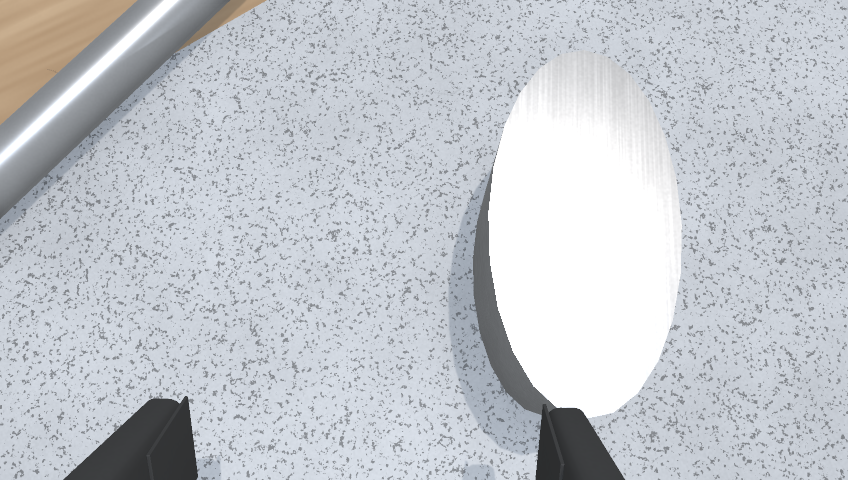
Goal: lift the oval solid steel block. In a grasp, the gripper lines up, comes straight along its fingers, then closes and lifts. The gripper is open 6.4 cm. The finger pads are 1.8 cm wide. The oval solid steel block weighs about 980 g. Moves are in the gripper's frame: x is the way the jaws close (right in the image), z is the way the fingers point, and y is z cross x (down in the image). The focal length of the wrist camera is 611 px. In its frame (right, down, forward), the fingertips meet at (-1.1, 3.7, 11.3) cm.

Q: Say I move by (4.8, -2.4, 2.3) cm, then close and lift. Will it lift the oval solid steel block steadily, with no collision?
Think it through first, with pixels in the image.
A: Open fingertips: (451, 273) and (761, 280)
Their height above the table: 5.0 cm
Way in: clear.
Between the pads: nothing. They close 0.3 cm short of it.
Answer: No.

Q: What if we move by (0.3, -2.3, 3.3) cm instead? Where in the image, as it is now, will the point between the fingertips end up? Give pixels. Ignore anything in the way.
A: (391, 260)

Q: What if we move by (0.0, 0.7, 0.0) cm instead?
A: (366, 474)

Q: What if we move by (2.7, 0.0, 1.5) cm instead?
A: (503, 397)
